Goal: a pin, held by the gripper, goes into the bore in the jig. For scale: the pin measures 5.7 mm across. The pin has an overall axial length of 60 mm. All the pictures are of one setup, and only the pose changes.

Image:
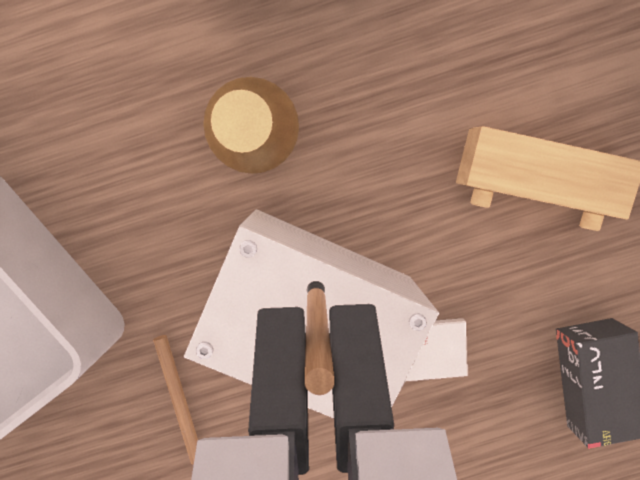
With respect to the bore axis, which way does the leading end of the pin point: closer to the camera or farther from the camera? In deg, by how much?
0 deg
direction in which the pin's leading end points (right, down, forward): [-0.02, -0.17, 0.99]

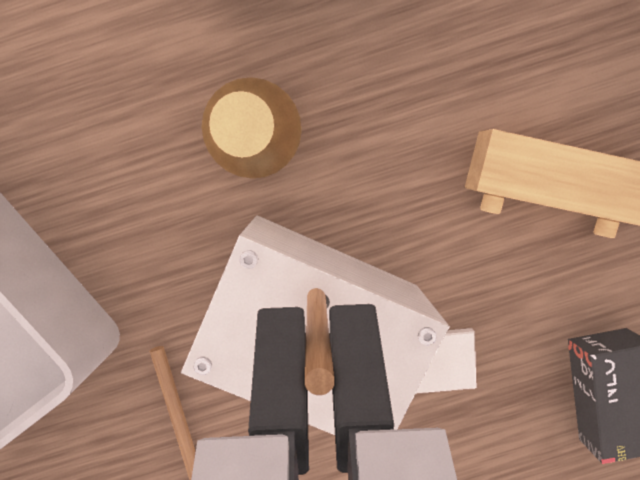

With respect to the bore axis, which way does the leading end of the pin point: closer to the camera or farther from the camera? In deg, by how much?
0 deg
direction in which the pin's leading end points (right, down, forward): [-0.02, -0.17, 0.98]

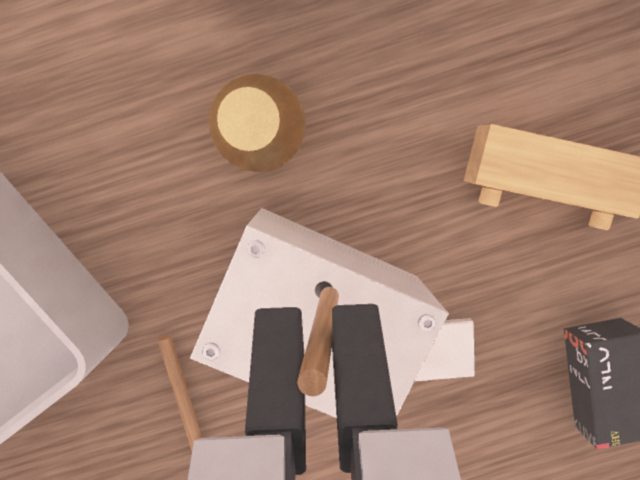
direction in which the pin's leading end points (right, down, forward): [0.08, -0.18, 0.98]

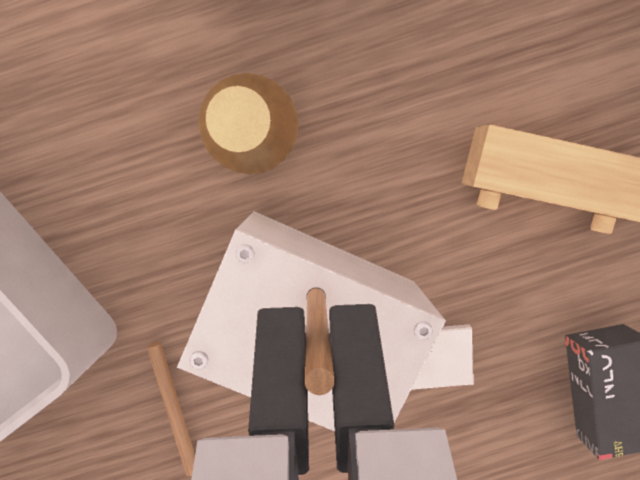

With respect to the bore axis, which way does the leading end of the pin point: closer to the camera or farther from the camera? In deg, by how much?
0 deg
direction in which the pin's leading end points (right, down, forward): [-0.02, -0.17, 0.99]

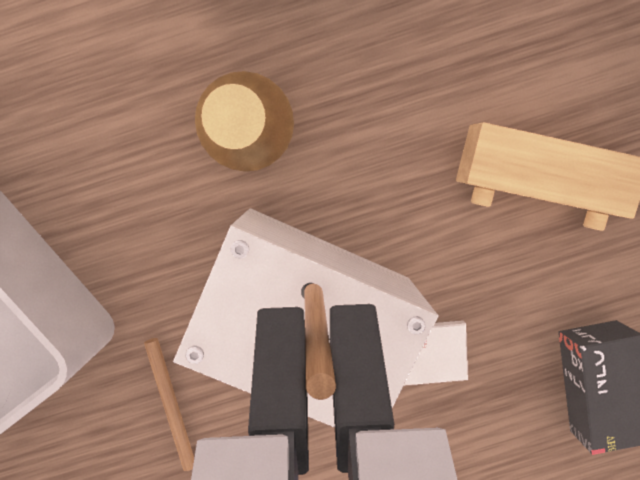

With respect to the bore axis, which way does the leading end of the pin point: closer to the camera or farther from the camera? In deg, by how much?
closer, 2 deg
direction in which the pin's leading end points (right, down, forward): [-0.04, -0.21, 0.98]

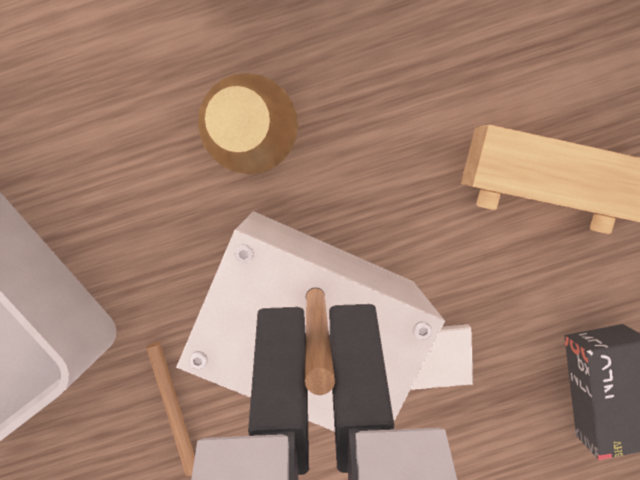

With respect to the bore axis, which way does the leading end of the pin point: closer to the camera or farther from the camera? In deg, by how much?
0 deg
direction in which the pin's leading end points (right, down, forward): [-0.02, -0.17, 0.99]

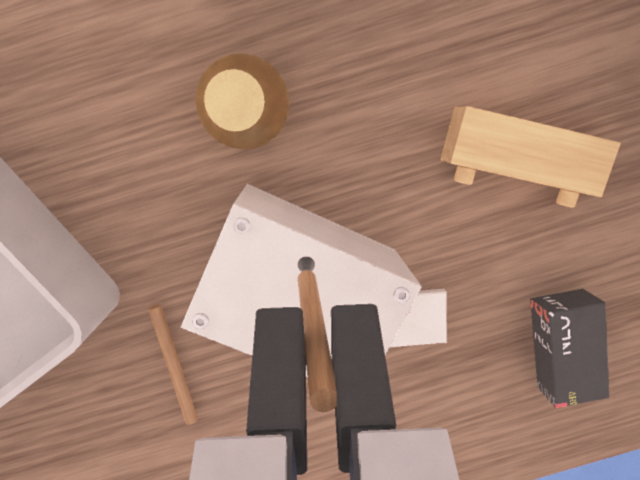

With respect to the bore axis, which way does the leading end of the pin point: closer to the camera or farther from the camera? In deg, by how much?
closer, 6 deg
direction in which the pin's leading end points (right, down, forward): [-0.08, -0.34, 0.94]

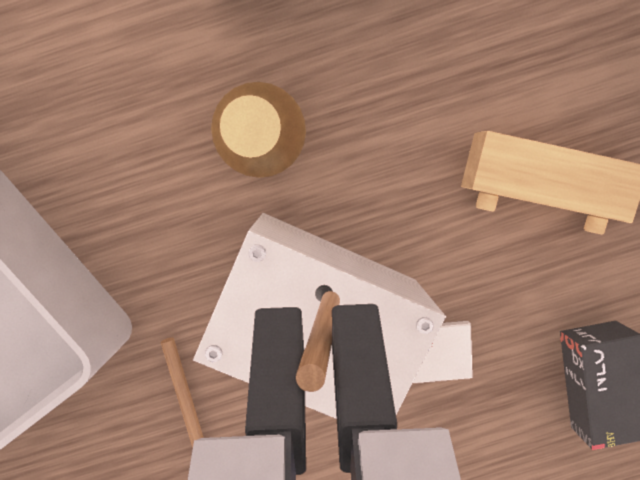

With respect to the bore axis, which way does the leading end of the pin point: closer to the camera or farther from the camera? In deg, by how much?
farther, 2 deg
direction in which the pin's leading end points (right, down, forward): [0.09, -0.14, 0.99]
